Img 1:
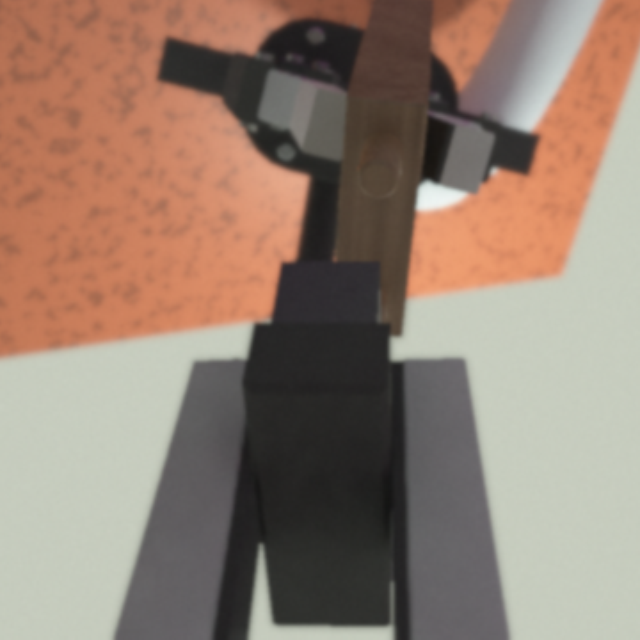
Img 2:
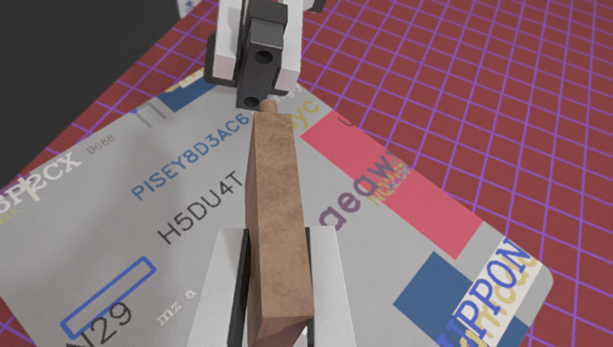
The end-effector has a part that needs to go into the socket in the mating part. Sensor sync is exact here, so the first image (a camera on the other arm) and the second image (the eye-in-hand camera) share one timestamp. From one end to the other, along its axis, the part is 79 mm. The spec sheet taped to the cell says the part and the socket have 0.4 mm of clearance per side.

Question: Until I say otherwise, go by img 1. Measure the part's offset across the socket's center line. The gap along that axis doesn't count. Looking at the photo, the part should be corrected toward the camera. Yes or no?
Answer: No

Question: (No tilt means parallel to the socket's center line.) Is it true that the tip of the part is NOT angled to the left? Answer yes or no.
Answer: no

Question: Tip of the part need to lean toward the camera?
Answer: No

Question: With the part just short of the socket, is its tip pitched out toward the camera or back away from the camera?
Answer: Out toward the camera

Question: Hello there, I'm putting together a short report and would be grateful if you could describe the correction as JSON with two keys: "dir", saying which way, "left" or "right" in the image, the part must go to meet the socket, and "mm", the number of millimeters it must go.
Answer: {"dir": "left", "mm": 3.7}

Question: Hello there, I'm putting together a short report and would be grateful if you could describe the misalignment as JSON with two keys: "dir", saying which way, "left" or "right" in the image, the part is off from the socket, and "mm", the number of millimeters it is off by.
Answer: {"dir": "right", "mm": 3.7}

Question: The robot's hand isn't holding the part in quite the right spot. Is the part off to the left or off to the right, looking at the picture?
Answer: It's off to the right.
